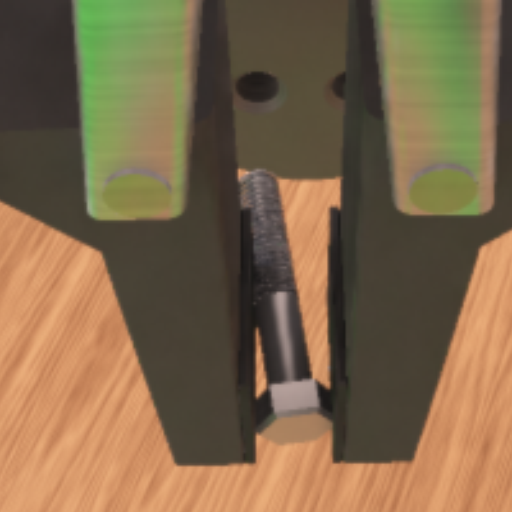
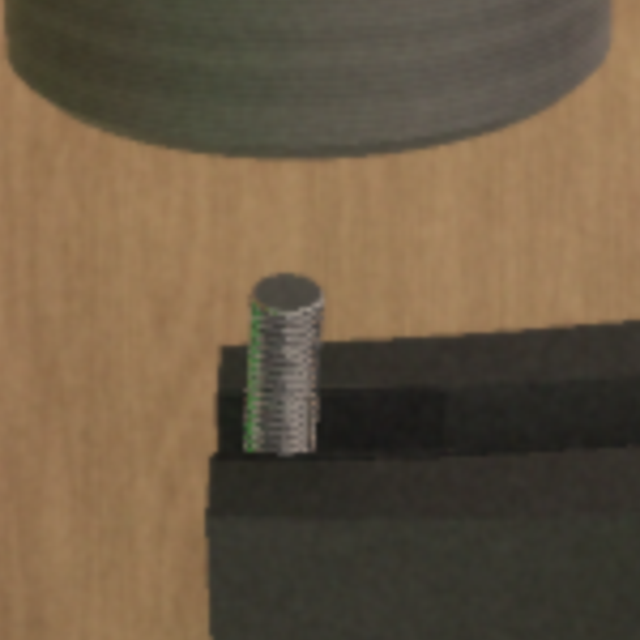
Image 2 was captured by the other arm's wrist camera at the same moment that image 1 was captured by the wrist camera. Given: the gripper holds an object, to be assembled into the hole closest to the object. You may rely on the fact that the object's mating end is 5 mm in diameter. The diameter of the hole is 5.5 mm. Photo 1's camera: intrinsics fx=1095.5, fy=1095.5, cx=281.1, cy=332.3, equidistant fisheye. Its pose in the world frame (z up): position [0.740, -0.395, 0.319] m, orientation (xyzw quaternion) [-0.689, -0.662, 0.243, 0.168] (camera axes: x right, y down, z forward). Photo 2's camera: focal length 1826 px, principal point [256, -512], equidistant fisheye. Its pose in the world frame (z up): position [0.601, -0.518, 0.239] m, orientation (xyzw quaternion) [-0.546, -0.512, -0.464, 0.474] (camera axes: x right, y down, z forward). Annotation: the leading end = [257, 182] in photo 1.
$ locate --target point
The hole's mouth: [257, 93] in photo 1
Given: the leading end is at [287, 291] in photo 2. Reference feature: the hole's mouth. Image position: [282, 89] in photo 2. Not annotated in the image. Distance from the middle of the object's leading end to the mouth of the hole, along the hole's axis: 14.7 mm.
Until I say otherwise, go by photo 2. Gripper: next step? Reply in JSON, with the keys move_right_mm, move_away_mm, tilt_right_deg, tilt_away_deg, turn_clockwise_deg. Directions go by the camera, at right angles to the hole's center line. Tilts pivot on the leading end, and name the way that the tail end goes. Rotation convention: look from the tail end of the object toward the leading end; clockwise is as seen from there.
{"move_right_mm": -0.1, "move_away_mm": -0.1, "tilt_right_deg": 3, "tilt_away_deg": -8, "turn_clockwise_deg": 0}
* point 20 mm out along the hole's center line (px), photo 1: [256, 219]
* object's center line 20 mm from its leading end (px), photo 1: [281, 332]
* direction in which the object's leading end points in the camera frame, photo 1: [-0.14, -0.86, 0.48]
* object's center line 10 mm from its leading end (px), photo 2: [281, 408]
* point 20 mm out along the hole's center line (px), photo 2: [288, 361]
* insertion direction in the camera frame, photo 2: [-0.02, -1.00, -0.02]
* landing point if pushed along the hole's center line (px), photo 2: [283, 88]
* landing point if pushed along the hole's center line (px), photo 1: [258, 92]
